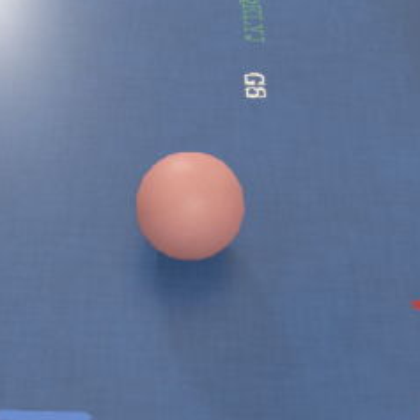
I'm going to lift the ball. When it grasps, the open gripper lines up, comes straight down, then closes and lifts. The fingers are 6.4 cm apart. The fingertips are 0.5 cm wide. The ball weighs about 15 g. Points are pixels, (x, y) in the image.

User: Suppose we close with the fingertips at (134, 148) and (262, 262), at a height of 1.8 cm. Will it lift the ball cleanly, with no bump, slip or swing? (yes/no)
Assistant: yes
